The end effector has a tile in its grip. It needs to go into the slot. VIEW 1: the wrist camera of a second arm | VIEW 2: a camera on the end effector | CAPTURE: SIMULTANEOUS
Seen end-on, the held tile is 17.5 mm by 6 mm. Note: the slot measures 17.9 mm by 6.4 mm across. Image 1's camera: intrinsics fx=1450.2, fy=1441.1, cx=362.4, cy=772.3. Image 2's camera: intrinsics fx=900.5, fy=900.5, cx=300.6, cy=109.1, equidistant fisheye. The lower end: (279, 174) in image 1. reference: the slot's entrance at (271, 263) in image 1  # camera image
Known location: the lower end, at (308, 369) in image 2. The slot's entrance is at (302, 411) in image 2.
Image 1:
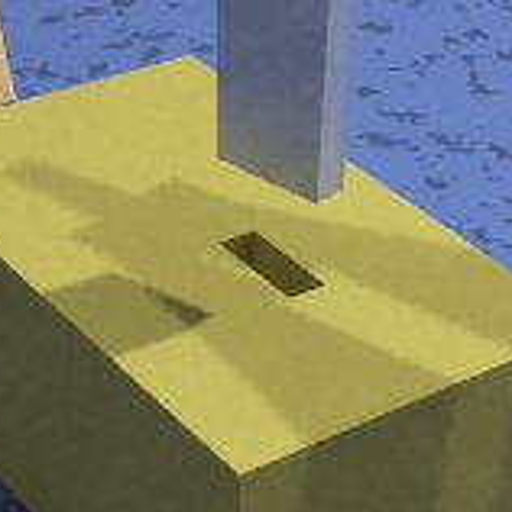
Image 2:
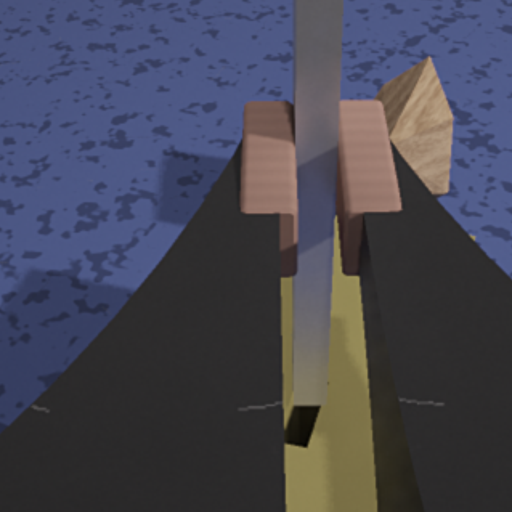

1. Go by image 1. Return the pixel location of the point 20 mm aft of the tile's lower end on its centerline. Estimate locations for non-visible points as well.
(285, 23)

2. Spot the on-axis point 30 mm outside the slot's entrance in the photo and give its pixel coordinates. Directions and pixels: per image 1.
(270, 50)

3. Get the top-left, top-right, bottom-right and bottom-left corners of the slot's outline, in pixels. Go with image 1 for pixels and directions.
(217, 242), (254, 230), (326, 285), (289, 298)

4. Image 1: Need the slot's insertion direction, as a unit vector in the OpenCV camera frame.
[-0.04, 0.65, 0.76]

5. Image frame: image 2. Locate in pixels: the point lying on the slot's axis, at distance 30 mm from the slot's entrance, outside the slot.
(301, 304)

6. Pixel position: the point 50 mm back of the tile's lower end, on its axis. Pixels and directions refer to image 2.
(313, 158)

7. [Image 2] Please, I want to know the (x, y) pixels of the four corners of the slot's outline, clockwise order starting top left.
(298, 376), (328, 381), (307, 448), (275, 441)

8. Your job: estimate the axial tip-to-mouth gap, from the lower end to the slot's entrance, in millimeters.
13.2 mm

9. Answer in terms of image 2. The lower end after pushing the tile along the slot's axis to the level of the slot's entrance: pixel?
(308, 413)

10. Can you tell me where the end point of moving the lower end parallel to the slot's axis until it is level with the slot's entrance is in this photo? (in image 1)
(279, 261)

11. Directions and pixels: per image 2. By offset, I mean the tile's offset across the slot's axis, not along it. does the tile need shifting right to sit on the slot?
no

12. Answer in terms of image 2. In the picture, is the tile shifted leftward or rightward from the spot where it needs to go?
It's shifted rightward.

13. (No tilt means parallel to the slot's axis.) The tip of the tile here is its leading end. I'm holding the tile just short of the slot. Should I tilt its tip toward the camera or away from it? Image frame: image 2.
Toward the camera.

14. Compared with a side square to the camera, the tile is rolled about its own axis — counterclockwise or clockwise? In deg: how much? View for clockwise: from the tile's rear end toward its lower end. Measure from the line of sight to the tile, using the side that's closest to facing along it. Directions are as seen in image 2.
Counterclockwise, 3.0 deg

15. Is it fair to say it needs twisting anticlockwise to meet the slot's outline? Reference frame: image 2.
No

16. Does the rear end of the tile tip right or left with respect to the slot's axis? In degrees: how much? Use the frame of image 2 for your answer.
Right, 1.0 deg
